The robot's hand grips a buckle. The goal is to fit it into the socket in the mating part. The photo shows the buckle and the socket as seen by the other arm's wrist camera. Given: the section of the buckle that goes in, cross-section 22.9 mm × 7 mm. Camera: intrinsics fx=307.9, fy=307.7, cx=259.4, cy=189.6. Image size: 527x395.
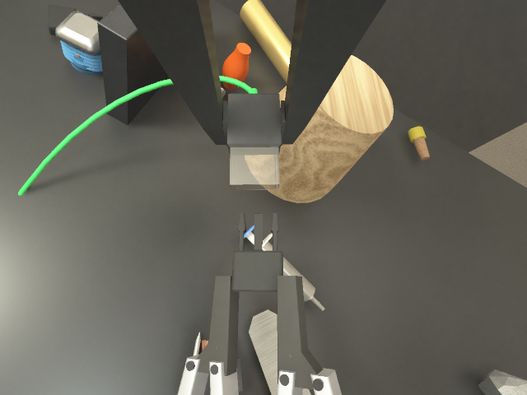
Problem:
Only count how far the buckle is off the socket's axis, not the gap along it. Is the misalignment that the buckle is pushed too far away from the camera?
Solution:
Yes
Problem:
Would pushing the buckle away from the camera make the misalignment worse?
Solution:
Yes
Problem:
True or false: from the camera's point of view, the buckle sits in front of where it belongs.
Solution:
False
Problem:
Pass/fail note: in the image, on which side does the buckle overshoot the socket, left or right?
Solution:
Right
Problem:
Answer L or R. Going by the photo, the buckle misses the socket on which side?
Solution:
R
